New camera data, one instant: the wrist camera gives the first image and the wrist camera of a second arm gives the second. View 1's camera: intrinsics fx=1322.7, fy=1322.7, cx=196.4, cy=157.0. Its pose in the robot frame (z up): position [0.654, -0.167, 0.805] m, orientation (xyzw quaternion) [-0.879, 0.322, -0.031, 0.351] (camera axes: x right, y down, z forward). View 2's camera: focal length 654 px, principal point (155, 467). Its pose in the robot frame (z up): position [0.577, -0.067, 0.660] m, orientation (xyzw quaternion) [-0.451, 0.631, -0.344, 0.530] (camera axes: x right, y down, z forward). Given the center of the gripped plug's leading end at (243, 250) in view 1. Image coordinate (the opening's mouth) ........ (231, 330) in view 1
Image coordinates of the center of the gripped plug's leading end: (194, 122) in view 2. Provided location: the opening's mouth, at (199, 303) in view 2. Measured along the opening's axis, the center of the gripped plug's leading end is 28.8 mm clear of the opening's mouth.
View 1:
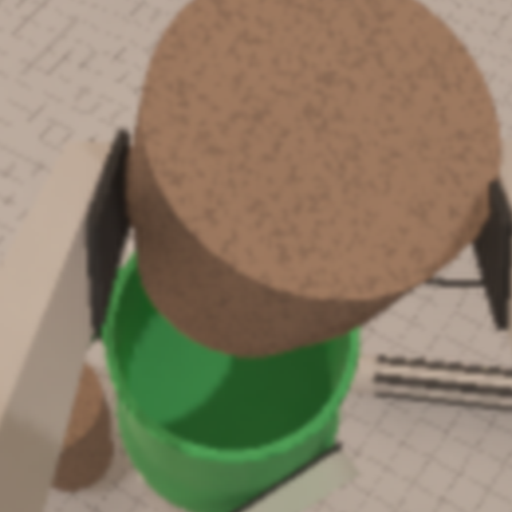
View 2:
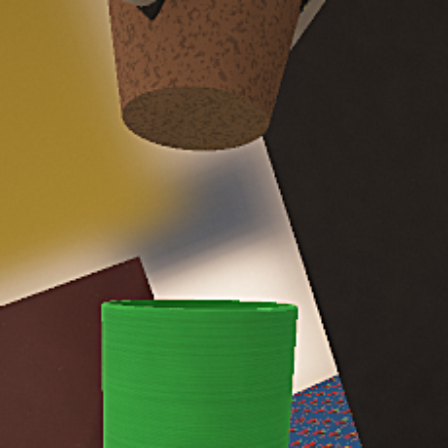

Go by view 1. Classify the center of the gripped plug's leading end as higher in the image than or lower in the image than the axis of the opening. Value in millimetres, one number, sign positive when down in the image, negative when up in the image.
-2

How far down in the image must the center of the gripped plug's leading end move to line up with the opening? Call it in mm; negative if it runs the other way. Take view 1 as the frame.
2

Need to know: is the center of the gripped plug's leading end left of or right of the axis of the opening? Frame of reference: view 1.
right

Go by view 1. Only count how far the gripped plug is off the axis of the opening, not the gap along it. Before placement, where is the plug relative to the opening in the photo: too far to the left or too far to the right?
It's too far to the right.

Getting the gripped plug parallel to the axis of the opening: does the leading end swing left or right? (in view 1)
right

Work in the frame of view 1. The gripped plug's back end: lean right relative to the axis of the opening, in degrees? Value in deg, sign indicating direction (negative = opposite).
11.2

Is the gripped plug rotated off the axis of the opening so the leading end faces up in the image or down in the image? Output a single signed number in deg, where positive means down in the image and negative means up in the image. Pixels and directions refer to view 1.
3.5

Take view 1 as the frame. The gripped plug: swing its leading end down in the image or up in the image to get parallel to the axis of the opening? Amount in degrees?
up, 3.5 degrees
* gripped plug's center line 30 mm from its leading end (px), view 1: (314, 138)
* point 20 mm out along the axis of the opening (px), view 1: (233, 291)
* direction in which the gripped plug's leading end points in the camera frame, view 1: [-0.18, 0.40, 0.90]
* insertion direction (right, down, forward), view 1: [0.01, 0.35, 0.94]
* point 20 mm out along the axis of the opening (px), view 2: (202, 178)
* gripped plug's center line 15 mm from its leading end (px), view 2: (202, 25)
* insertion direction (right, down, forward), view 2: [-0.01, 0.96, 0.29]
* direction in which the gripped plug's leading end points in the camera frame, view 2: [-0.07, 0.99, 0.10]
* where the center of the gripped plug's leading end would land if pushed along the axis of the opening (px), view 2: (190, 302)
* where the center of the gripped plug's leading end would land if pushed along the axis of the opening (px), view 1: (239, 311)
